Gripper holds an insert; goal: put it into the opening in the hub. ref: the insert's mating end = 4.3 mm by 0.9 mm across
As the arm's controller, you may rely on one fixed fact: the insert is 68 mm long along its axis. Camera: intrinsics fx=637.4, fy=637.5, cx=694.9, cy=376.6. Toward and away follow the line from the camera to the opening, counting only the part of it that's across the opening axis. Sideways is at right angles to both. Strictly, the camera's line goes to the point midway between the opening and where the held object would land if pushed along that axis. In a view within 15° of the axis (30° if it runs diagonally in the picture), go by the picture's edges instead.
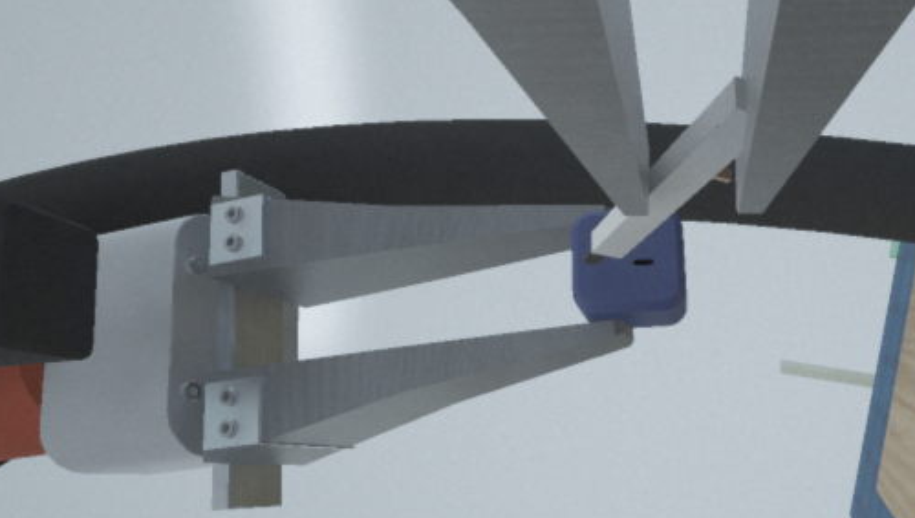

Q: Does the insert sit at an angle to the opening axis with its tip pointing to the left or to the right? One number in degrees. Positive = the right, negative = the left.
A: -28
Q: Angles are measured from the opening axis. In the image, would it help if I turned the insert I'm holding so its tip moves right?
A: Yes
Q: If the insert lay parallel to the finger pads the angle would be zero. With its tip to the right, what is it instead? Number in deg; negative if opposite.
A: -29
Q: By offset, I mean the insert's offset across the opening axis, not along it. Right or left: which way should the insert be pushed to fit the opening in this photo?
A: It should be pushed to the right.
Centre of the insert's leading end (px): [588, 263]
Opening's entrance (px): [643, 262]
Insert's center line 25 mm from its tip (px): [631, 221]
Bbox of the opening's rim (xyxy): [632, 258, 653, 265]
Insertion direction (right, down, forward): [0.01, 0.17, 0.99]
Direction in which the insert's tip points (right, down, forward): [-0.48, 0.17, 0.86]
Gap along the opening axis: 3.3 mm
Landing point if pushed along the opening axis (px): [591, 267]
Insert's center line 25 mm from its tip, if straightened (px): [566, 217]
